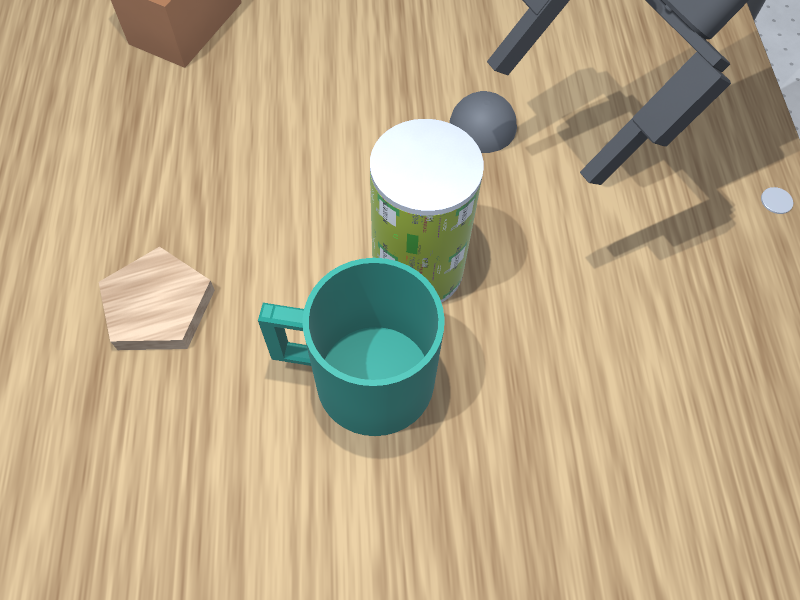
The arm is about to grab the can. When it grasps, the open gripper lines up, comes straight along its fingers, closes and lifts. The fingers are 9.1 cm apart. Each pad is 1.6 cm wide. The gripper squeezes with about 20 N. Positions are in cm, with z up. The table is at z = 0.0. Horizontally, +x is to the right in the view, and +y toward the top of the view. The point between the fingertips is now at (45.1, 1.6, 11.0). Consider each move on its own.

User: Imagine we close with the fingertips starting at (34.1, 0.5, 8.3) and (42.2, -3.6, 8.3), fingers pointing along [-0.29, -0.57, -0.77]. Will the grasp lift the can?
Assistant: Yes.

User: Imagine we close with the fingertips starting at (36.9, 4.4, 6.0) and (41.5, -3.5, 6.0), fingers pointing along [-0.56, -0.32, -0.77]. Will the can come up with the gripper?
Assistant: No

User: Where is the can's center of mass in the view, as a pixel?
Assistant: (421, 221)
